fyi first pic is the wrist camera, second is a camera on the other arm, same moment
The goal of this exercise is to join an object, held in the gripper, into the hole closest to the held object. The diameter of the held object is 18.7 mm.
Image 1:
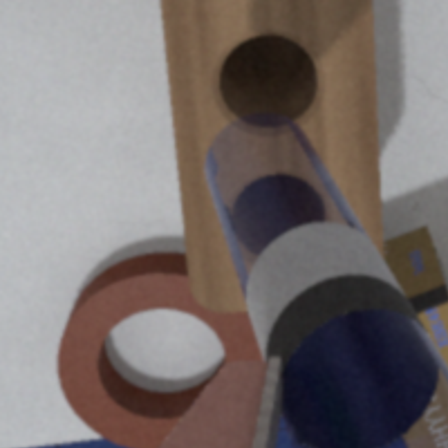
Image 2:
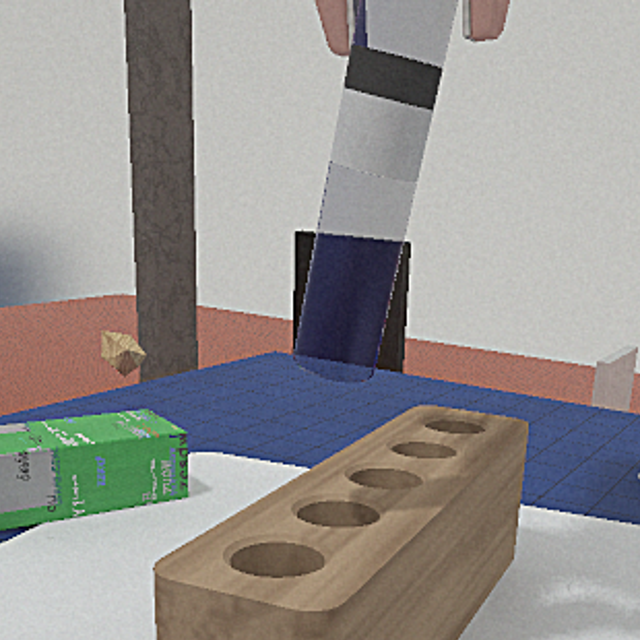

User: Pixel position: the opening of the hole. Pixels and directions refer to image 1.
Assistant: [268, 84]
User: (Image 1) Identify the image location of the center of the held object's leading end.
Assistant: [259, 161]
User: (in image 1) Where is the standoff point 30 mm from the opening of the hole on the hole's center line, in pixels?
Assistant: [268, 137]
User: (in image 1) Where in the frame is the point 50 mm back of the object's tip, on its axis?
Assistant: [327, 310]
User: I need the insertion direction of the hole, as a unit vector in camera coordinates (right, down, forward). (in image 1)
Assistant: [-0.10, -0.28, 0.95]
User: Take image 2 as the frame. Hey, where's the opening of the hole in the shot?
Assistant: [338, 509]
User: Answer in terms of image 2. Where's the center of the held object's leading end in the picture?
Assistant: [332, 369]
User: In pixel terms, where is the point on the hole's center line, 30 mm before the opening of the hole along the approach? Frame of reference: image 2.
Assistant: [343, 389]
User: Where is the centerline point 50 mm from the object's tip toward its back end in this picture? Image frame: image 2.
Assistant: [379, 141]
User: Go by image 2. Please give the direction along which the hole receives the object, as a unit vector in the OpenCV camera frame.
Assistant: [-0.06, 0.94, 0.34]
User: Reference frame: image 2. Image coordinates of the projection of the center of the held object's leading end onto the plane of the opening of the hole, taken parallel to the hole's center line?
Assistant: [328, 511]
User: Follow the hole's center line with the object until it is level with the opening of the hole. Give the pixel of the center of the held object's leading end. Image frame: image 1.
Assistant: [261, 95]
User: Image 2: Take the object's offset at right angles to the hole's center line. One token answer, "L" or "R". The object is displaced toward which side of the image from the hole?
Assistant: L
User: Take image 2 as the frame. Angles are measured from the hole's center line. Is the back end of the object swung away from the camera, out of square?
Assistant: No
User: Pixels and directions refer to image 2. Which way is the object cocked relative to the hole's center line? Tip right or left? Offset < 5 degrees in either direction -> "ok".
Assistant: left
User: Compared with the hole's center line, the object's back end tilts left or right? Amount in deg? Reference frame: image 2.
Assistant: right, 9.4 degrees
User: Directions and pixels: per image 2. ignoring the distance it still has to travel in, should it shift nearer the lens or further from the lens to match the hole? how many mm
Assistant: further from the lens, 1.5 mm
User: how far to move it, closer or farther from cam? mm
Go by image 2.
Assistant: farther, 1.5 mm
